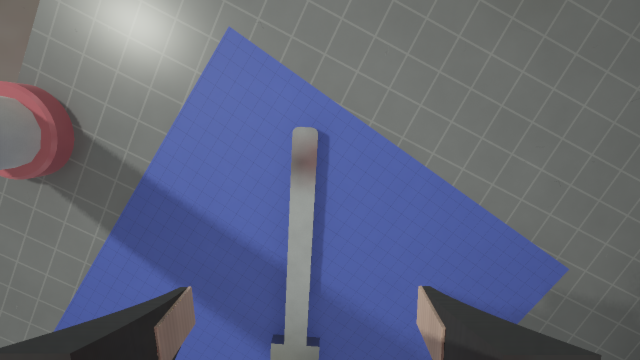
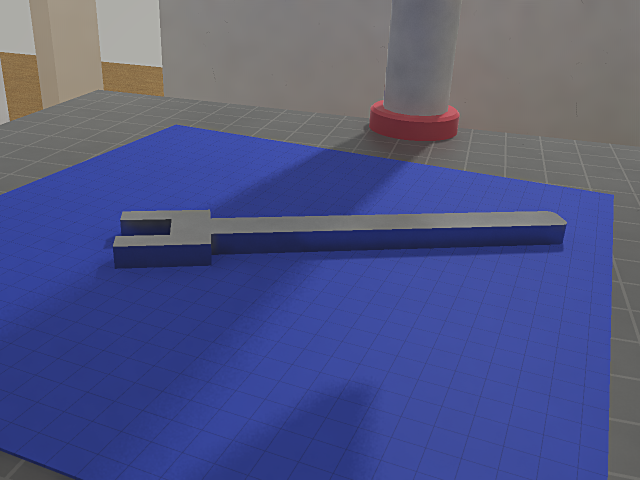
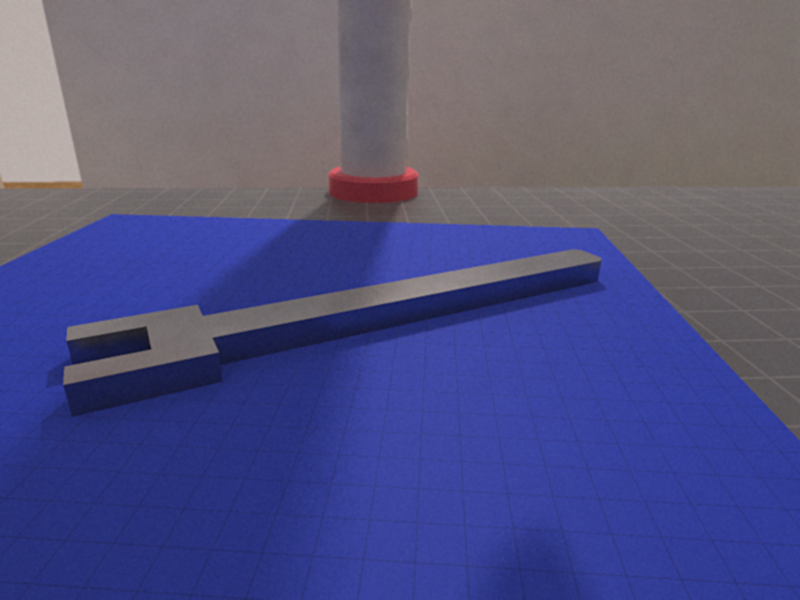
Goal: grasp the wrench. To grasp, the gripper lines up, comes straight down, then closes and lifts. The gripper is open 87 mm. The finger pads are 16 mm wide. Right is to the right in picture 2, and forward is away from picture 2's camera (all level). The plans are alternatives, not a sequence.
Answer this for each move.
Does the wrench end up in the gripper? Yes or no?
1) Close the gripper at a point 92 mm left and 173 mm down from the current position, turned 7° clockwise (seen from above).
Yes
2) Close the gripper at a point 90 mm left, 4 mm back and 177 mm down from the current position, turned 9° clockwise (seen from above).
Yes
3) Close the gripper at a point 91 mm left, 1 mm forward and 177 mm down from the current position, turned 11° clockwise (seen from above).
Yes
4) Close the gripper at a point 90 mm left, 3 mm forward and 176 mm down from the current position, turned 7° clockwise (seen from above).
Yes
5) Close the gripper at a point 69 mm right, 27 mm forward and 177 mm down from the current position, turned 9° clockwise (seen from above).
No
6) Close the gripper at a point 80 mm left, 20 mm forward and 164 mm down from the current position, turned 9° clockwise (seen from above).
No
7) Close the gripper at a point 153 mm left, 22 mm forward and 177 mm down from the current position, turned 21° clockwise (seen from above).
No
